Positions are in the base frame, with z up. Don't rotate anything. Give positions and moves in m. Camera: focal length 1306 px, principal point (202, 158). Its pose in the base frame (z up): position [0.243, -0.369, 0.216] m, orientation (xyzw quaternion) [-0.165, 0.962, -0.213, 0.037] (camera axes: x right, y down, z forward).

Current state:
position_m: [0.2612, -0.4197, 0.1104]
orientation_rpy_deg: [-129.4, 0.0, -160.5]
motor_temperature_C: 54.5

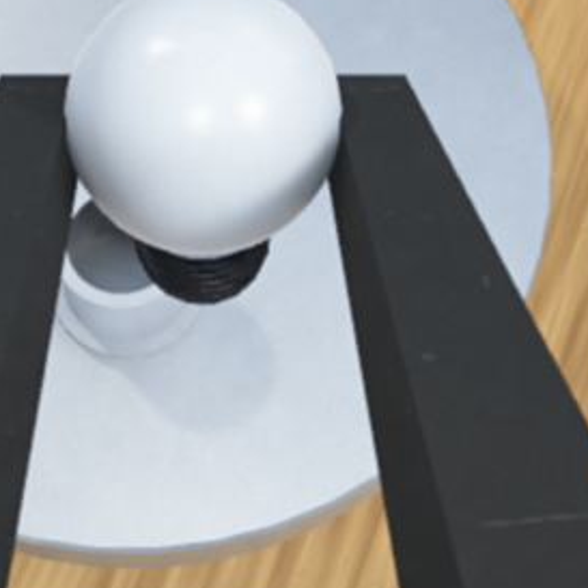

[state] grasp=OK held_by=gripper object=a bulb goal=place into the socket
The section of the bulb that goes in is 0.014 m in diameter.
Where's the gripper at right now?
[0.2612, -0.4197, 0.1104]
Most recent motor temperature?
54.5 C
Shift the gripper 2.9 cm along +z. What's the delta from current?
[0.0000, 0.0000, 0.0290]
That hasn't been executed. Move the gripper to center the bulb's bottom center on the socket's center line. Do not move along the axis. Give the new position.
[0.2762, -0.4301, 0.1104]
